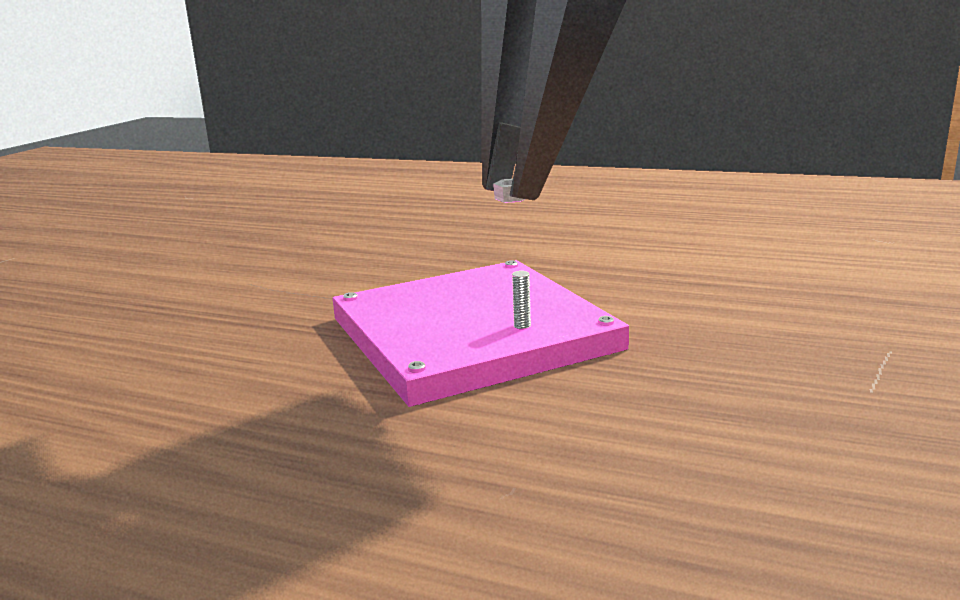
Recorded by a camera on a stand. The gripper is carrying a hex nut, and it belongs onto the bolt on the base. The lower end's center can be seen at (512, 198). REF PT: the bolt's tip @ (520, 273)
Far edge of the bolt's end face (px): (520, 270)
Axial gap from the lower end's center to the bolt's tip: 26.1 mm
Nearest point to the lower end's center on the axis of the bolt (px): (518, 195)
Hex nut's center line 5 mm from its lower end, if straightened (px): (511, 182)
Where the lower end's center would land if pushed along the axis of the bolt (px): (514, 276)
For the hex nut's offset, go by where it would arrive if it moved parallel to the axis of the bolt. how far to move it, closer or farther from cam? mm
farther, 3.3 mm
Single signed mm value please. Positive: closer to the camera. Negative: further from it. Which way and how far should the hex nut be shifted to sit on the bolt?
-3.3
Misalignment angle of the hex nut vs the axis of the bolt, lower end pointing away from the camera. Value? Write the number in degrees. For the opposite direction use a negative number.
+1
